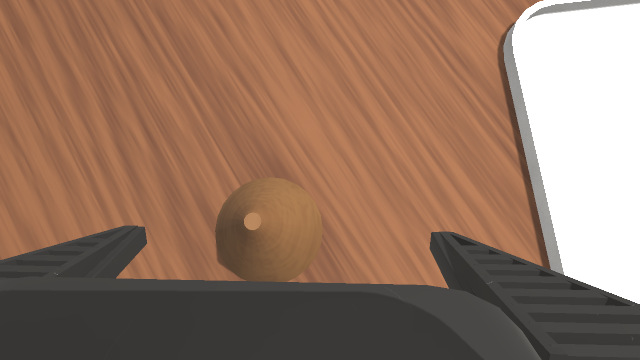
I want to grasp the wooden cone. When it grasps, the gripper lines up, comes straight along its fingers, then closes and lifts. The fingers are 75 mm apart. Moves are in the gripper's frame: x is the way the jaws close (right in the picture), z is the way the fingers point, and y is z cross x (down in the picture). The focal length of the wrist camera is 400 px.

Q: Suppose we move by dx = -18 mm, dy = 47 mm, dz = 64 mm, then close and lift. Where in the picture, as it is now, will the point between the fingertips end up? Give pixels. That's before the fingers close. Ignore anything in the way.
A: [263, 266]

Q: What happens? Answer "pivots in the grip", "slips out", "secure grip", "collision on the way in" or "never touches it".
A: slips out
